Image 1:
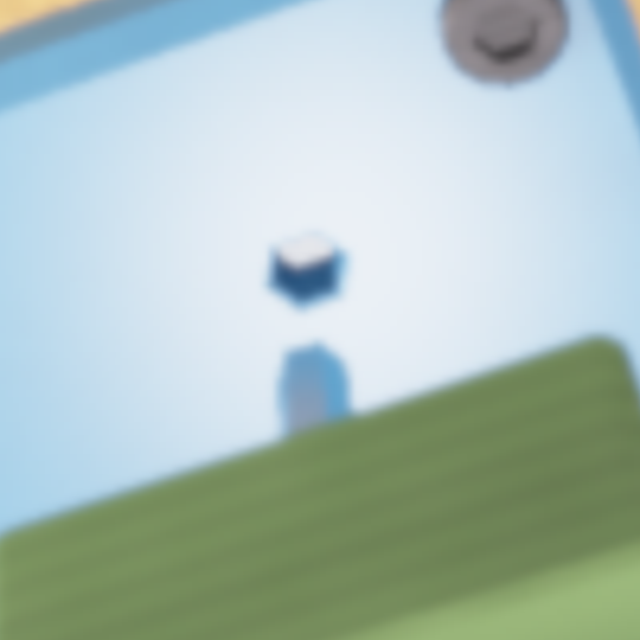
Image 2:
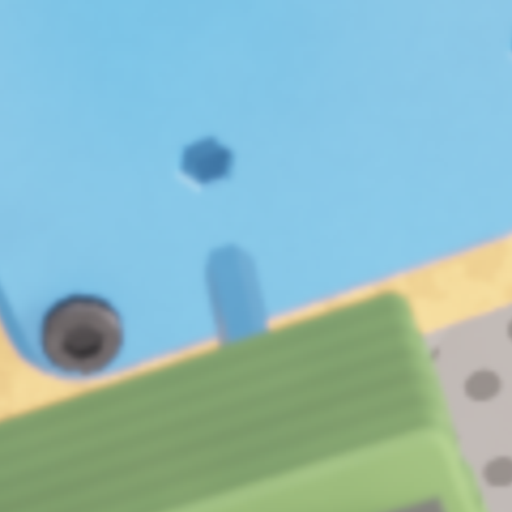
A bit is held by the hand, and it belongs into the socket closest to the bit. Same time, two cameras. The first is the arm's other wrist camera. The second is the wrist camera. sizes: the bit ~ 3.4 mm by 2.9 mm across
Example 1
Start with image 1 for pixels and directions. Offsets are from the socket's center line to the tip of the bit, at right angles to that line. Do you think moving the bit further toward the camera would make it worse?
Yes
